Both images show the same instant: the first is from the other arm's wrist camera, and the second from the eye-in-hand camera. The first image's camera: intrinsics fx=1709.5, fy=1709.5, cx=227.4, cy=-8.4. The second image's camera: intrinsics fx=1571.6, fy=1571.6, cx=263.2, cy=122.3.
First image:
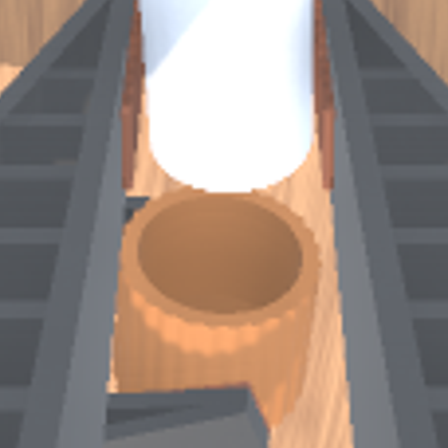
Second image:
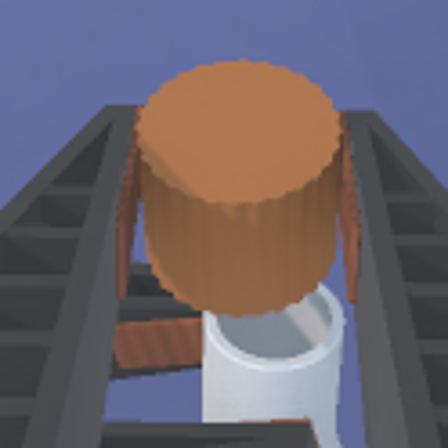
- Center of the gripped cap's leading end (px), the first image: x=220, y=252
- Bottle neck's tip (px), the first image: x=231, y=137
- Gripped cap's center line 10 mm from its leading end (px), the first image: x=213, y=318
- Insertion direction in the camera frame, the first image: [-0.03, -0.79, -0.61]
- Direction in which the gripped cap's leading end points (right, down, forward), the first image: [0.07, -0.81, -0.59]
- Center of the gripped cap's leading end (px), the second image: x=241, y=242
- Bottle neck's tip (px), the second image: x=274, y=316
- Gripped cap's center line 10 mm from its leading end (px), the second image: x=240, y=181
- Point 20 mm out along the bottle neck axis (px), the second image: x=280, y=189
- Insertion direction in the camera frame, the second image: [-0.03, 0.78, 0.63]
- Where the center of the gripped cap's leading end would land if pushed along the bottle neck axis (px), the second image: x=239, y=322
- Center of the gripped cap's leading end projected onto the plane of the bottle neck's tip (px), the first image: x=216, y=164
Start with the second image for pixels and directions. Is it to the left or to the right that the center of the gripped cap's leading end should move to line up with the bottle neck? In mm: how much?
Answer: 4.1 mm right
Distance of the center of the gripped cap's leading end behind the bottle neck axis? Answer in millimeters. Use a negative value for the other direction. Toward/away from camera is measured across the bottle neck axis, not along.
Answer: -1.2
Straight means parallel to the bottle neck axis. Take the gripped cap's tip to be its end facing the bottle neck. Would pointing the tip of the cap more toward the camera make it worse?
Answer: No
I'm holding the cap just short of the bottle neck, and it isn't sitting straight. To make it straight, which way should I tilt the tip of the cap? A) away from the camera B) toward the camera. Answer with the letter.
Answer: B
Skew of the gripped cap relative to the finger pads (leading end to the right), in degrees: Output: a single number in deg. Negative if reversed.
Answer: 2
